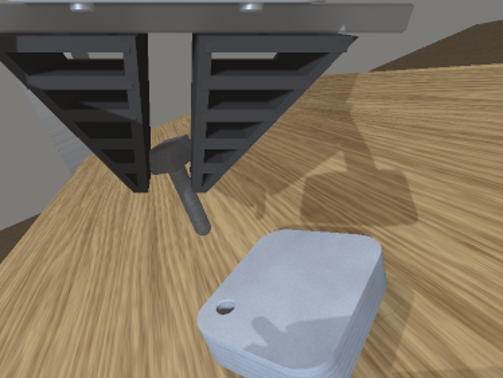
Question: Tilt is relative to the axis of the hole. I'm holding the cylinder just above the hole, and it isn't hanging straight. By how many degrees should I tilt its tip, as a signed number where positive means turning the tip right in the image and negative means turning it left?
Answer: -2°

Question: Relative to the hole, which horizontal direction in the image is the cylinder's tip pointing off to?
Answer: Right

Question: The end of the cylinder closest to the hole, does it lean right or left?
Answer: It leans right.

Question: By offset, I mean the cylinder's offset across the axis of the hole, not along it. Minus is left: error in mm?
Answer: 4 mm

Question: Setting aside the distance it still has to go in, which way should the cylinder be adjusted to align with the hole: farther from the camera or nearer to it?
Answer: Nearer

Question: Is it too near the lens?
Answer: No
